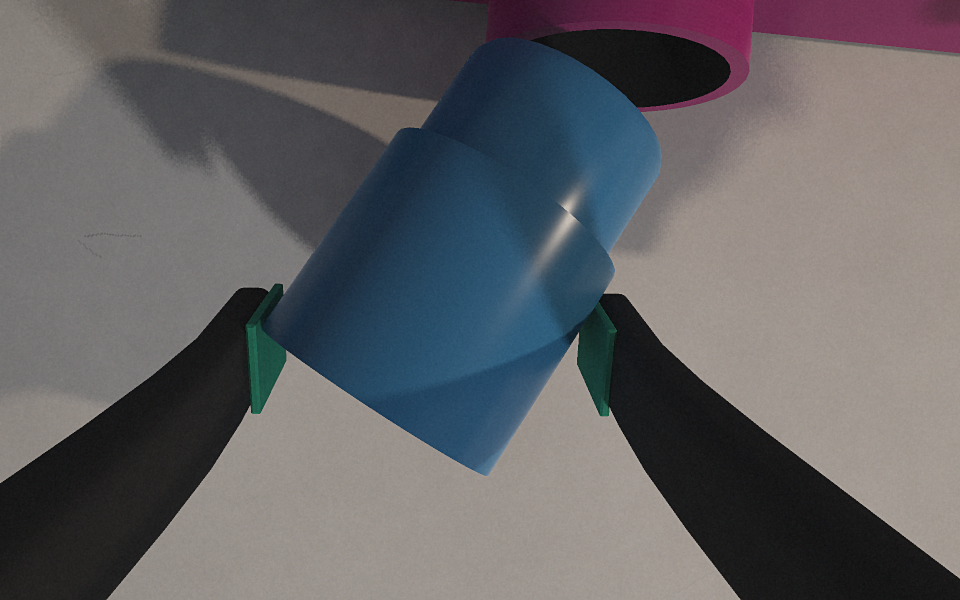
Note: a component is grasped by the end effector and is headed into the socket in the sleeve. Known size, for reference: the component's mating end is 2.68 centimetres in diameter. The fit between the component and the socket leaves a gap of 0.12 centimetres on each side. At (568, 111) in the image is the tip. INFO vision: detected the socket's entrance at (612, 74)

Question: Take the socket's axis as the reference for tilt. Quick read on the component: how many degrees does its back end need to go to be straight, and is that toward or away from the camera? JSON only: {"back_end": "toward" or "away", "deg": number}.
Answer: {"back_end": "away", "deg": 9.9}
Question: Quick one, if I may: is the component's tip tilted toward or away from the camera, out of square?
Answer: Away
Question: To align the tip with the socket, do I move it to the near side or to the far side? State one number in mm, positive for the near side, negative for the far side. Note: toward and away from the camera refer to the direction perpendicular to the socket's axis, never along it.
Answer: -6.4
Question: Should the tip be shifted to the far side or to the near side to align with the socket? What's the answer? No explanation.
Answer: far side
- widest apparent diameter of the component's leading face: 211 px
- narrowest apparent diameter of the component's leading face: 84 px
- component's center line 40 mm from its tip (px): (384, 388)
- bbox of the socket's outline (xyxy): [500, 29, 730, 107]
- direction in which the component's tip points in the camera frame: [0.54, -0.83, 0.13]
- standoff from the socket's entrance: 7.0 mm
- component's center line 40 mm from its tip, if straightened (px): (542, 441)
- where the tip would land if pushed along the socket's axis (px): (572, 54)
